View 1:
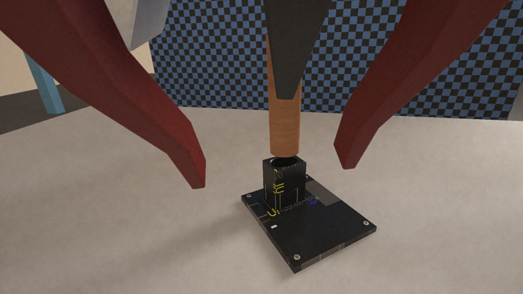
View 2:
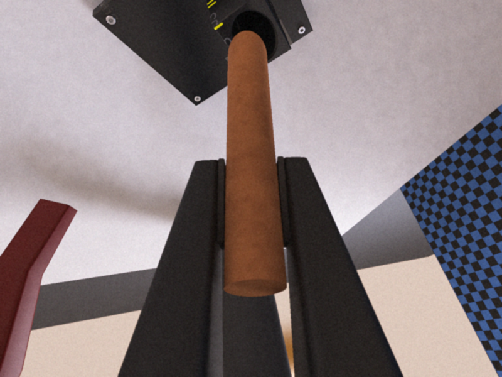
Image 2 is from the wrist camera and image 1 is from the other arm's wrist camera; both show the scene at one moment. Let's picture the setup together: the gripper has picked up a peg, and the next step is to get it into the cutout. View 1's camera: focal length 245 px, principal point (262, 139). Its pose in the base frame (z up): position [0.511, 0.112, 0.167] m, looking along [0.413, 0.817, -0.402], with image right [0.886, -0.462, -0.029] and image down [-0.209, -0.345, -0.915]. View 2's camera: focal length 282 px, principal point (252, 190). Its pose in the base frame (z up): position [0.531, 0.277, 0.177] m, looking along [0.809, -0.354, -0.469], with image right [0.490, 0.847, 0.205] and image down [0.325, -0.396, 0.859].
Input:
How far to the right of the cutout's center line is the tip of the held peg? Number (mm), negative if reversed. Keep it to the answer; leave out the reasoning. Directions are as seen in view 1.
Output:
0.3
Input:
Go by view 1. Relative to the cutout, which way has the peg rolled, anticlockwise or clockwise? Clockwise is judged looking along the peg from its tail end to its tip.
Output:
clockwise
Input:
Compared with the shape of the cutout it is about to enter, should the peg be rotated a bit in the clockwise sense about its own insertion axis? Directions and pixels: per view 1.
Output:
No
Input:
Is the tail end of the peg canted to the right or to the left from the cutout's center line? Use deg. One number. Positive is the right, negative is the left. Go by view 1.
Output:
0
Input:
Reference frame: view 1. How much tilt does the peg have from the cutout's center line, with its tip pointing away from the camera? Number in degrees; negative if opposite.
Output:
10
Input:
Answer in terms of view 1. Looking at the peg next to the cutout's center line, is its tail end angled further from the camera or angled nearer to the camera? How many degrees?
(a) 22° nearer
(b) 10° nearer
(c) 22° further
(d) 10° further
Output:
b
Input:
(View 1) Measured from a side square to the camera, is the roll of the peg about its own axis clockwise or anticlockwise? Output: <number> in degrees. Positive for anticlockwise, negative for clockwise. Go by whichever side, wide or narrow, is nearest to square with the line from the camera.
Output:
3
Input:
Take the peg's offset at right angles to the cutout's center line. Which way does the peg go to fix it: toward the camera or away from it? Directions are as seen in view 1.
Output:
Away from the camera, 5.4 mm.
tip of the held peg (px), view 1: (284, 151)
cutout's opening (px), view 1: (284, 160)
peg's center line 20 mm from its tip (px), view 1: (284, 129)
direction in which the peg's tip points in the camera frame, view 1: [0.05, 0.83, 0.55]
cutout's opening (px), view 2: (254, 38)
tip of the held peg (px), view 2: (247, 58)
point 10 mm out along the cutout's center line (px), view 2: (260, 54)
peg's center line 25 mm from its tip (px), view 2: (249, 105)
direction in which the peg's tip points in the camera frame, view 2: [-0.03, -0.87, 0.49]
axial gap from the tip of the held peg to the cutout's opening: 11.4 mm
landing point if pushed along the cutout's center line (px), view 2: (241, 40)
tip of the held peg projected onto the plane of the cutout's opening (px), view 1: (284, 164)
